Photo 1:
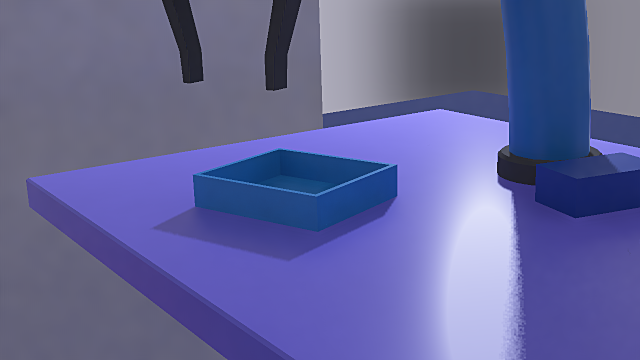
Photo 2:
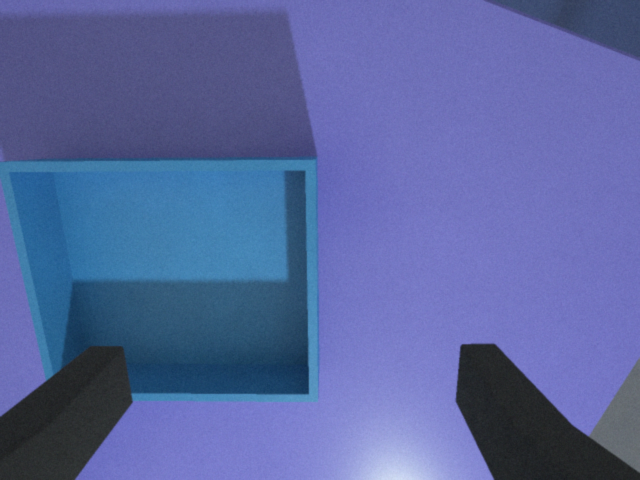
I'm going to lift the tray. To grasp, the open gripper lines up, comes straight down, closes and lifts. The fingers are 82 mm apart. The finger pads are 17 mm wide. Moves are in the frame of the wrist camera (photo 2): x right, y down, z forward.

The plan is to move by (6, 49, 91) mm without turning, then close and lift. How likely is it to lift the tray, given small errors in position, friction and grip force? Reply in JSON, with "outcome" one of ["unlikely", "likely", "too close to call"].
{"outcome": "unlikely"}

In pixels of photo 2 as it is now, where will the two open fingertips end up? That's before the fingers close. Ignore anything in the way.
(235, 408) and (402, 408)

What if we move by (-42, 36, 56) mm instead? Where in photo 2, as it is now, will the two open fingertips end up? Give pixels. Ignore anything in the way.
(95, 415) and (299, 414)

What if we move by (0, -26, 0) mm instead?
(128, 271) and (457, 267)

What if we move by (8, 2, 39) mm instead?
(207, 341) and (439, 340)

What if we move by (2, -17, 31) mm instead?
(183, 290) and (430, 288)

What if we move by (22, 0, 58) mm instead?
(255, 323) and (459, 322)

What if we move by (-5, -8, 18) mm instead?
(144, 326) and (419, 324)

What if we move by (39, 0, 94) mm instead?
(300, 307) and (466, 306)

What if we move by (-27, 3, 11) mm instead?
(53, 373) and (345, 372)
